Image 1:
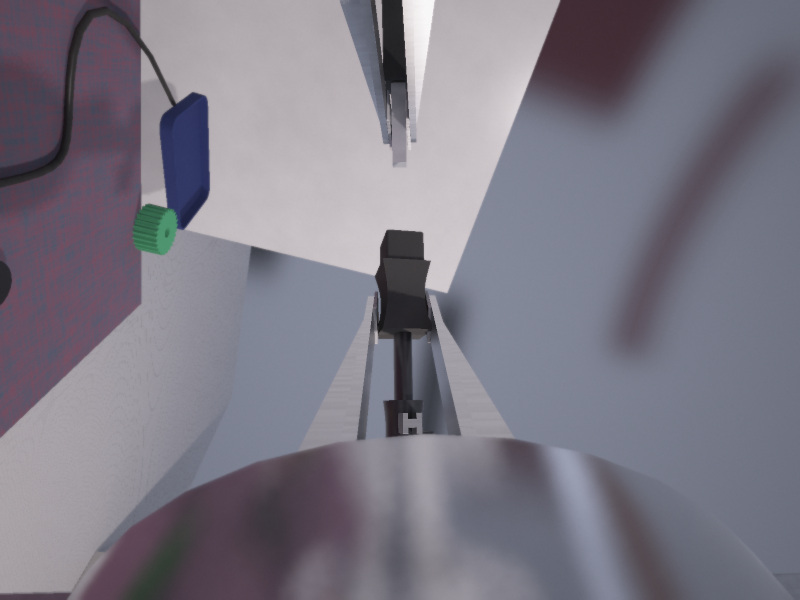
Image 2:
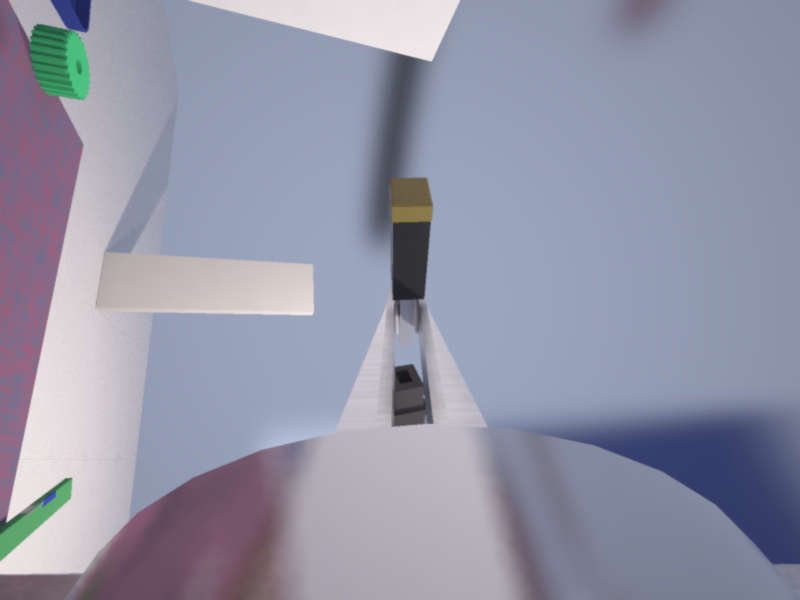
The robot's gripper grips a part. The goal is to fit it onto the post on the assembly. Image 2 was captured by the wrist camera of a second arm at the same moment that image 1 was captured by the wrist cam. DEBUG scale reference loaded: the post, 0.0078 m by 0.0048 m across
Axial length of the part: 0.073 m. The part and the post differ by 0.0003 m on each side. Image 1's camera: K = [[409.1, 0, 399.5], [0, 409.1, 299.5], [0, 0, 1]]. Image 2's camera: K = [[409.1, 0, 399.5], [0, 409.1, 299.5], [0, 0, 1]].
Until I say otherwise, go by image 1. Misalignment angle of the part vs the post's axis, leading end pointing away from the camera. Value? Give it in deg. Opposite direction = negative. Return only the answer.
20

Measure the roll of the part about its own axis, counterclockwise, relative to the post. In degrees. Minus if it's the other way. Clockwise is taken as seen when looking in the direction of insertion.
-11

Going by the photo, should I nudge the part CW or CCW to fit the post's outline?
Nudge it 11° CCW.

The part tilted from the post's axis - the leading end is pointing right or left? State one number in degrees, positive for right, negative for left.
0

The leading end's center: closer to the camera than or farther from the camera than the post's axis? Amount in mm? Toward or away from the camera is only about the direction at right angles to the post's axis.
0.2 mm closer

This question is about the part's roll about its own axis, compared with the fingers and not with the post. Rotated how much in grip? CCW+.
-11°
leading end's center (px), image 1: (400, 239)
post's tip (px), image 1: (399, 165)
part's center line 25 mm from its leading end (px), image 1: (402, 308)
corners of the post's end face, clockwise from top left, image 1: (392, 162), (406, 162), (406, 167), (392, 167)
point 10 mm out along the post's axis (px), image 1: (400, 194)
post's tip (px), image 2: (405, 337)
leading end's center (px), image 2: (403, 376)
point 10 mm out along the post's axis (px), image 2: (404, 353)
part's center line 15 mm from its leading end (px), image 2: (403, 405)
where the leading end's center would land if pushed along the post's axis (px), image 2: (405, 337)
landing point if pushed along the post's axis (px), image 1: (399, 164)
